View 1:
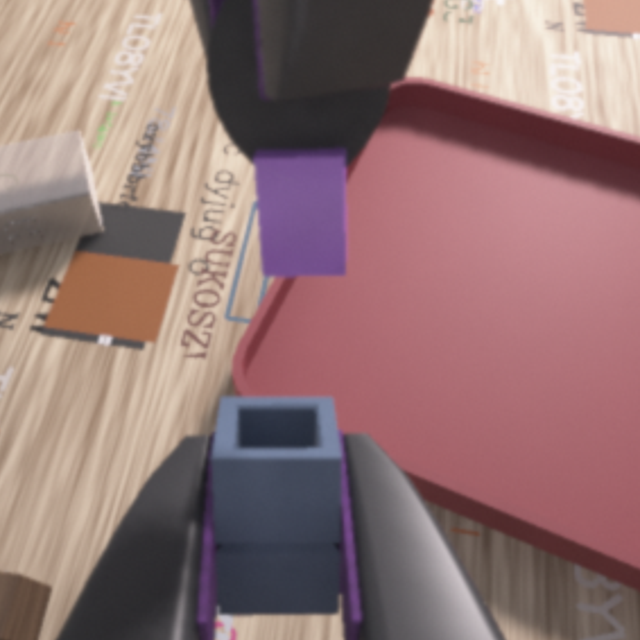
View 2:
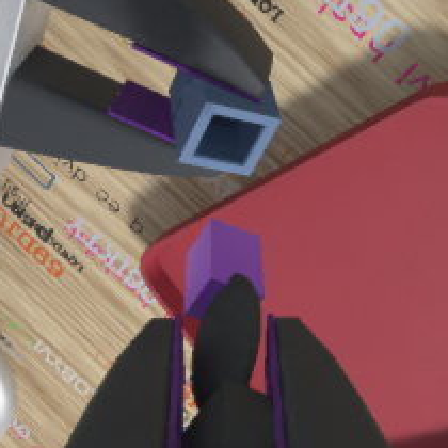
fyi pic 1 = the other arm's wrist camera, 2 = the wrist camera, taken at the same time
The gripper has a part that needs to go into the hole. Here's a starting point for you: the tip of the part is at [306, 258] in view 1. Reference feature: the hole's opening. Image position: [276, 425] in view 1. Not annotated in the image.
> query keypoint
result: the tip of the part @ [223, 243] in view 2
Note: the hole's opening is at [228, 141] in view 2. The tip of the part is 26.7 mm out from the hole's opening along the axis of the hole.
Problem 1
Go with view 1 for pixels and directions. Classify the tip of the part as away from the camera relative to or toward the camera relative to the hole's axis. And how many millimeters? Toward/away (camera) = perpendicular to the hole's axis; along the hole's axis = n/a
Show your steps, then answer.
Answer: View 1: tip at [306, 258], hole at [276, 425]
View 2: tip at [223, 243], hole at [228, 141]
Let g be the gap along the axis, d the offset away from view 1's camera, and s the offset to the right in view 1
s ≈ 4.2 mm
In view 1 it looks 21.5 mm out along the axis: 0.87 g + 0.5 d - 0.01 s = 21.5
In view 2 it looks -5.2 mm across the axis (right is positive): 0.85 d - 0.53 s = -5.2
Solving: g = 26.8 mm, d = -3.5 mm
Answer: toward, 3.5 mm
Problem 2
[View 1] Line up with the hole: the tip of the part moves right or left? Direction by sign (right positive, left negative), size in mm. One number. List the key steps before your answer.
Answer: Tip at [306, 258], hole at [276, 425]
Gap along the axis ≈ 26.7 mm
Pushed straight in, it lands at [305, 437]
Its miss has a component of 29.1 px right
Scale that way ≈ 6.9 px/mm
Offset = 29.1 / 6.9 = 4.2 mm
Answer: -4.2
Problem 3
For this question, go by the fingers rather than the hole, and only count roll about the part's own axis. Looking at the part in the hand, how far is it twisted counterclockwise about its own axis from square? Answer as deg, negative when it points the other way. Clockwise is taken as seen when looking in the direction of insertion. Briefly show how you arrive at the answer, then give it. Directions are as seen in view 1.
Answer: Across its tip, its midline runs from [268, 259] to [344, 258]
Square in the fingers, that would run from [271, 267] to [340, 250]
So it's rolled about 28° clockwise
Answer: -28
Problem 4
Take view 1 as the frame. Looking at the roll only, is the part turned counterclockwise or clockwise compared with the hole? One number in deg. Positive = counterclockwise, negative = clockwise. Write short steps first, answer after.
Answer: Across its tip, its midline runs from [268, 259] to [344, 258]
Matched to the hole, that would run from [268, 260] to [344, 256]
So it's rolled about 6° clockwise
Answer: -6
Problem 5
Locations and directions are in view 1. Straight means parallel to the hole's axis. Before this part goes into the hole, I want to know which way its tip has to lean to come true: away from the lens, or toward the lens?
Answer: Toward the lens
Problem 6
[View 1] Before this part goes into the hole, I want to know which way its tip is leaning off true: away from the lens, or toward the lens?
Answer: Away from the lens
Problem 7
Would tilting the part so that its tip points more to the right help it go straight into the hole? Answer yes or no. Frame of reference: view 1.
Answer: no
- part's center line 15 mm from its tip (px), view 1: [301, 149]
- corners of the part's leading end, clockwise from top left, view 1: [272, 243], [345, 242], [344, 276], [264, 276]
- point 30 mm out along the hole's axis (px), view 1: [274, 228]
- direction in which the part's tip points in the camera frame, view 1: [0.06, 0.89, 0.45]
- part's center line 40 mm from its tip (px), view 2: [225, 430]
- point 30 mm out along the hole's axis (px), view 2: [250, 245]
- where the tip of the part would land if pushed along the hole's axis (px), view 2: [207, 151]
